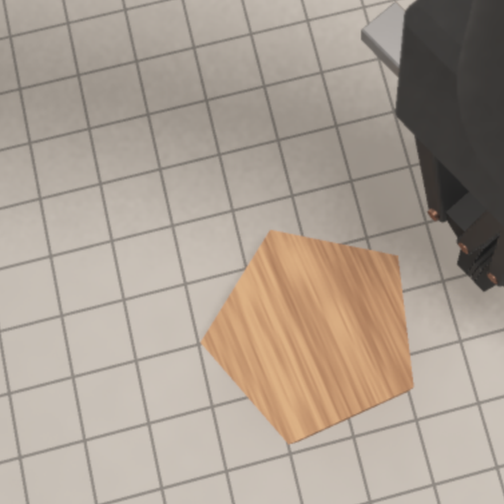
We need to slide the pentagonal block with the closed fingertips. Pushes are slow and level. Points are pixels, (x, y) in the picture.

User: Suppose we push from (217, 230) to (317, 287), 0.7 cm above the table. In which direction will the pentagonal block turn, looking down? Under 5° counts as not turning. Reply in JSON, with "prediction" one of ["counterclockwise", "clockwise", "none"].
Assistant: {"prediction": "clockwise"}
